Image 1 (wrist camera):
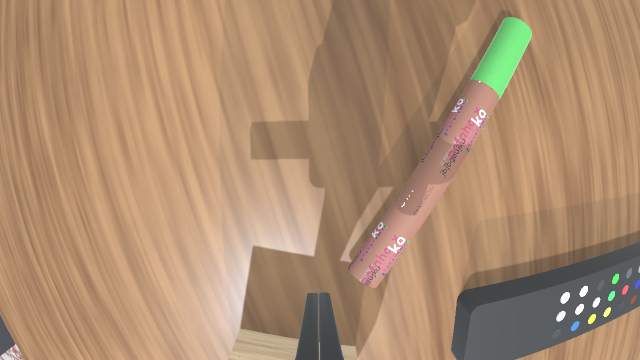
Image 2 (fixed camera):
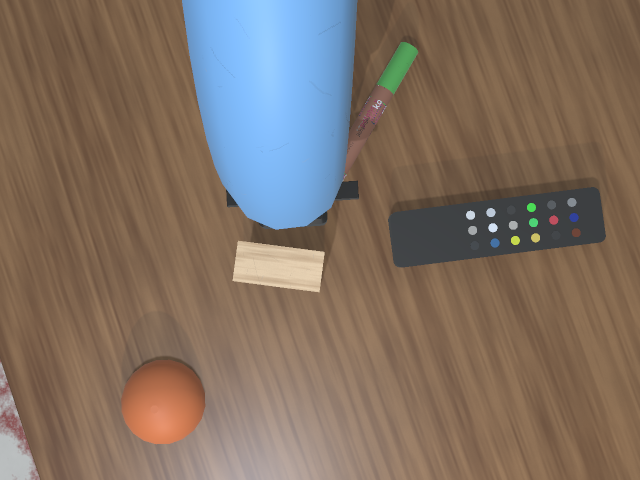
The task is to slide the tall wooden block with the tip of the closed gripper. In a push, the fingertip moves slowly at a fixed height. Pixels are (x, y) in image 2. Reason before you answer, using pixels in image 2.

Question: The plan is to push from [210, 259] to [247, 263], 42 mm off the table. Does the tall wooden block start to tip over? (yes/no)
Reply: Center of mass: [281, 266]
The push is 42 mm up, and the edge of the base is 30 mm past the center of mass.
Tipping takes table friction over about 0.7, and most tables have less.
Answer: no
